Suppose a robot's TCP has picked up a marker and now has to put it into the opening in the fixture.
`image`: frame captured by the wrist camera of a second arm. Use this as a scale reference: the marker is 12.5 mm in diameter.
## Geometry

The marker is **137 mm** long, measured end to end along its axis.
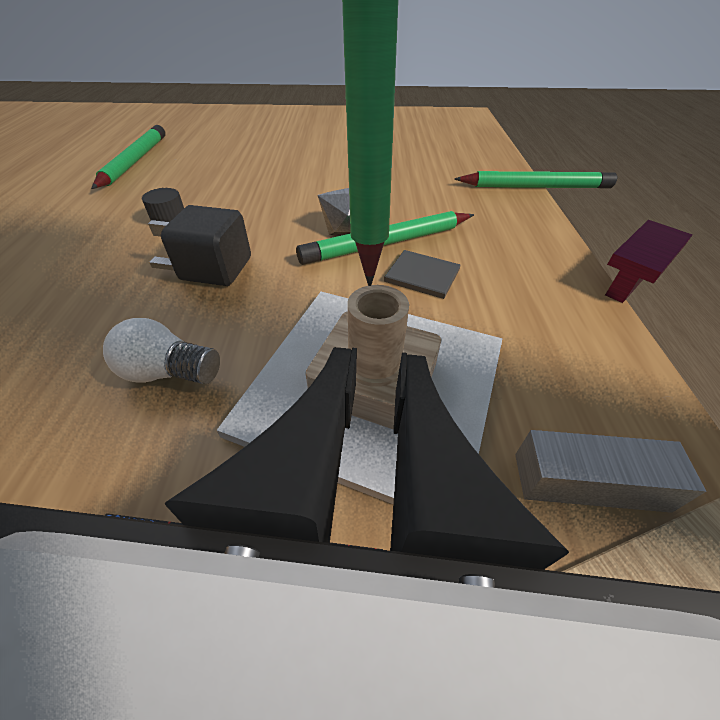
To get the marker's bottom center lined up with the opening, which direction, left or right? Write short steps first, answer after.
Bottom at (369, 285), opening at (378, 303)
Gap along the axis ≈ 5.9 mm
Pushed straight in, it lands at (369, 298)
Its miss has a component of 9.2 px left
Scale that way ≈ 2.71 px/mm
Offset = 9.2 / 2.71 = 3.4 mm
Answer: right
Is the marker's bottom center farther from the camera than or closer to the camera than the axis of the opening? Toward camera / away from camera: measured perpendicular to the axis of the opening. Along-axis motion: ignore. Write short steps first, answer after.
Bottom at (369, 285), opening at (378, 303)
Gap along the axis ≈ 5.9 mm
Pushed straight in, it lands at (369, 298)
Its miss has a component of 5.2 px farther from the camera
Scale that way ≈ 1.73 px/mm
Offset = 5.2 / 1.73 = 3.0 mm
Answer: farther
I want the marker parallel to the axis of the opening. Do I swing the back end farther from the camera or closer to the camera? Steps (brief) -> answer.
If it were straight, the marker would be seen about 53° from end-on
It's seen about 56° from end-on
Its back end leans 56 - 53 = 3° farther from the camera, so its bottom points closer to the camera
Answer: closer
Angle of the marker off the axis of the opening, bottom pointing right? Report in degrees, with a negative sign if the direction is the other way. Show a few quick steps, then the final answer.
Bottom at (369, 285)
50 mm back along its center line: (370, 128)
If it were straight, that would be at (375, 130)
The difference has a component of 5.2 px left
At about 3.76 px/mm, that's 5.2 / 3.76 = 1.4 mm
Its back end leans asin(1.4 / 50) = 2° that way, so its bottom points right
Answer: 2
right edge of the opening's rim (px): (398, 304)
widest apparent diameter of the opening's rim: 41 px
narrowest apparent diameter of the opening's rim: 26 px
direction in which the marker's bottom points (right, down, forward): [0.02, 0.70, 0.71]
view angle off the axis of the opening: 51°
